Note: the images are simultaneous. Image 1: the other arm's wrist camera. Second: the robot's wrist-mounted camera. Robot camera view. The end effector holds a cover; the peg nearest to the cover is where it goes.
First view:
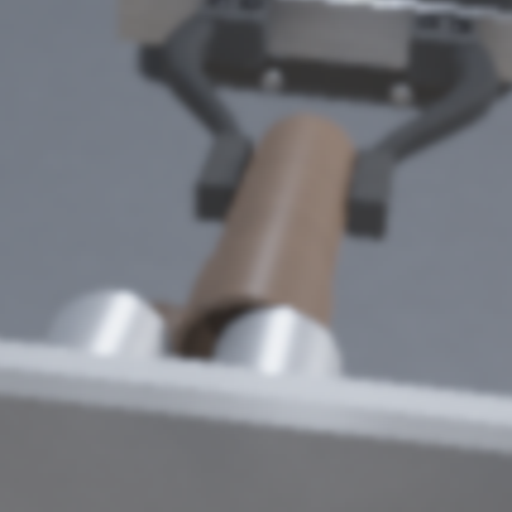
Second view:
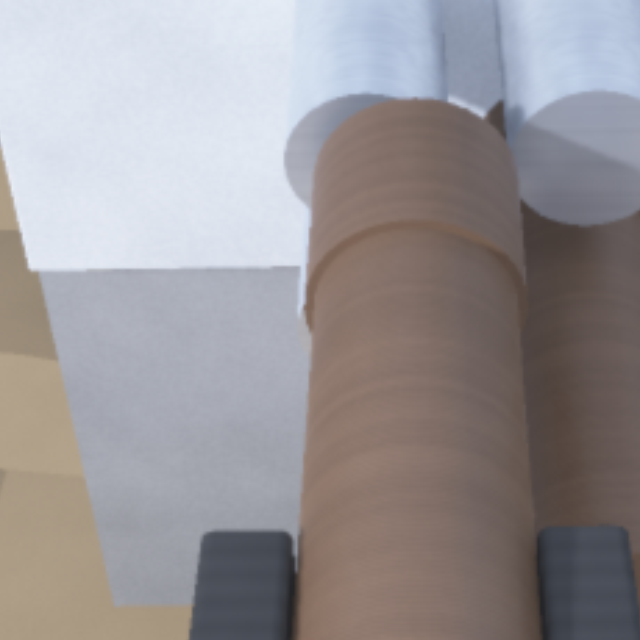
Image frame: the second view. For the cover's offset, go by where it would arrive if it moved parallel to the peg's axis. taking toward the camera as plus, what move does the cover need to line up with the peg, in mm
+1.1 mm

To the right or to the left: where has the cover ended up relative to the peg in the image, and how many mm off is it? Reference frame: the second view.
To the right, 5.3 mm

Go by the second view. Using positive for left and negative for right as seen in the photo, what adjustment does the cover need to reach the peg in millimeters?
+5.3 mm
